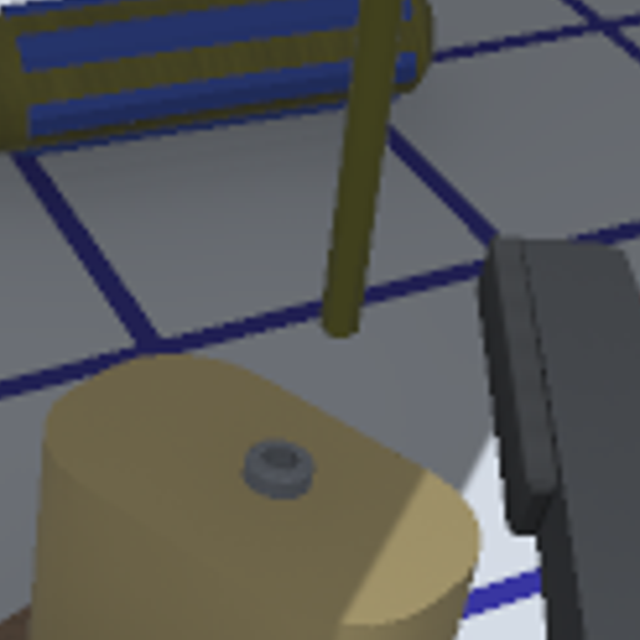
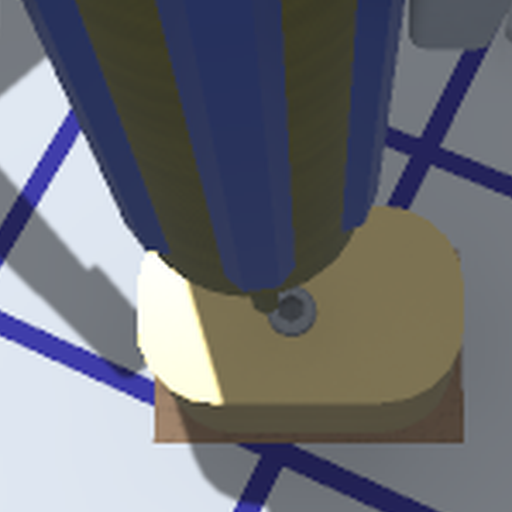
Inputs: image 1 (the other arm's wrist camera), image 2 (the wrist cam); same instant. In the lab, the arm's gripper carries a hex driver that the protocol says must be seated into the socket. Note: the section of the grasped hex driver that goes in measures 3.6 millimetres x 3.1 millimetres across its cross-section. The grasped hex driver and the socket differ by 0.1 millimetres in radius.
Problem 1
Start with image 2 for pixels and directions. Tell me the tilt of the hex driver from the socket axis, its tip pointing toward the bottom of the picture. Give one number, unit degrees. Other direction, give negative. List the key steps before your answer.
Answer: Tip at [266, 301]
50 mm back along its center line: [247, 174]
If it were straight, that would be at [227, 172]
The difference has a component of 1.3 px toward the bottom of the picture
At about 10.79 px/mm, that's 1.3 / 10.79 = 0.1 mm
Its rear end leans asin(0.1 / 50) = 0° that way
Answer: 0
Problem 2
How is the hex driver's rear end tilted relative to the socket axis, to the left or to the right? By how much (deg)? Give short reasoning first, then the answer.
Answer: Tip at [266, 301]
50 mm back along its center line: [247, 174]
If it were straight, that would be at [227, 172]
The difference has a component of 19.7 px to the right
At about 11.31 px/mm, that's 19.7 / 11.31 = 1.7 mm
Its rear end leans asin(1.7 / 50) = 2° that way, so its tip points to the left
Answer: 2 deg right
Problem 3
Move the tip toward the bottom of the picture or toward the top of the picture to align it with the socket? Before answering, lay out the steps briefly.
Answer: Tip at [266, 301], socket at [291, 308]
Gap along the axis ≈ 14.5 mm
Pushed straight in, it lands at [273, 326]
Its miss has a component of 17.5 px toward the bottom of the picture
Scale that way ≈ 7.4 px/mm
Offset = 17.5 / 7.4 = 2.4 mm
Answer: up
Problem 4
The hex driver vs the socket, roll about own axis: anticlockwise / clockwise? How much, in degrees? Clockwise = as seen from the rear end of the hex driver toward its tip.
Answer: Hard to tell from this view: probably between 9 deg clockwise and 21 deg anticlockwise. A closer look or another angle would help.
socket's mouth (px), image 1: [280, 457]
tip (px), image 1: [338, 330]
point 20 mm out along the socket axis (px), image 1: [311, 275]
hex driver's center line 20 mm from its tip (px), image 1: [366, 127]
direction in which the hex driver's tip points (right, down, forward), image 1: [-0.02, 0.81, 0.59]
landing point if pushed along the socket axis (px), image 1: [314, 459]
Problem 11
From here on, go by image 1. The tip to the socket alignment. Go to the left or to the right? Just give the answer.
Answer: left
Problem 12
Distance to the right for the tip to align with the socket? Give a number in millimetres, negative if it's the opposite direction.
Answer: -3.2
